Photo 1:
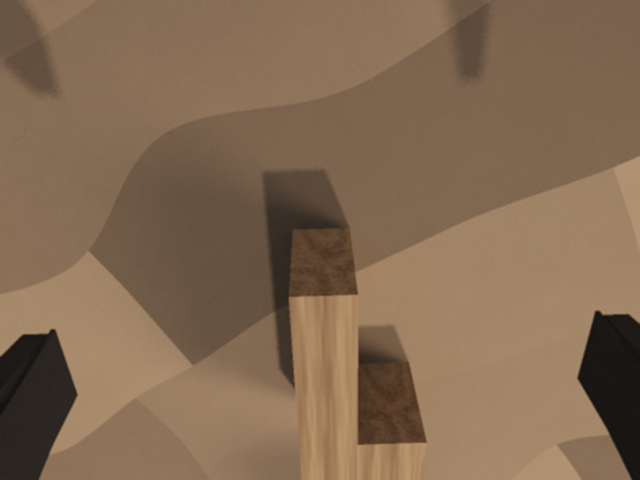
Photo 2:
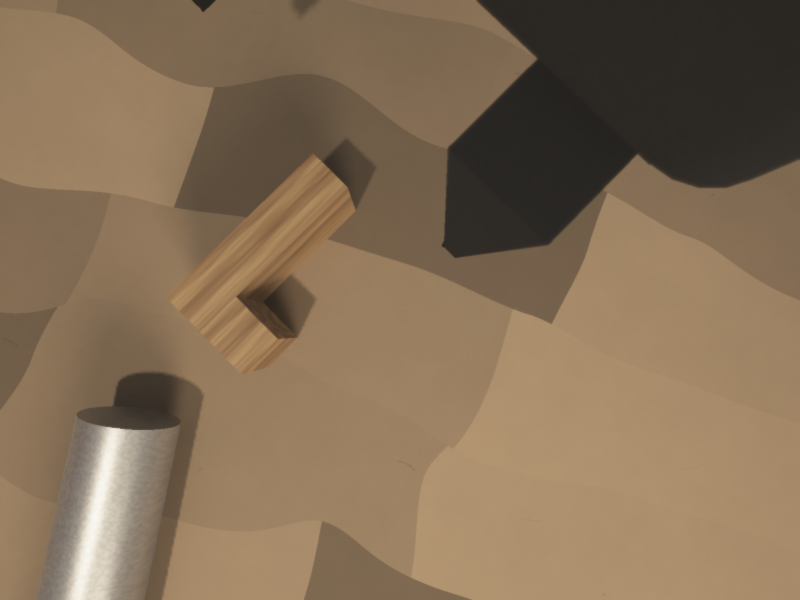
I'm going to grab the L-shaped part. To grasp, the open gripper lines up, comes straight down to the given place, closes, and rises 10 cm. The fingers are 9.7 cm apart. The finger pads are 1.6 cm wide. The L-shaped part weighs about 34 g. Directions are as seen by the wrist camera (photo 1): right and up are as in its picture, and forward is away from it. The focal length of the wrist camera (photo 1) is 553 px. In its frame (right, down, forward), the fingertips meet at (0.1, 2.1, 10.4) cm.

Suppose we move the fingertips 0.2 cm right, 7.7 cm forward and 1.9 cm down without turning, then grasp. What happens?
It's held firmly, and lifts cleanly.
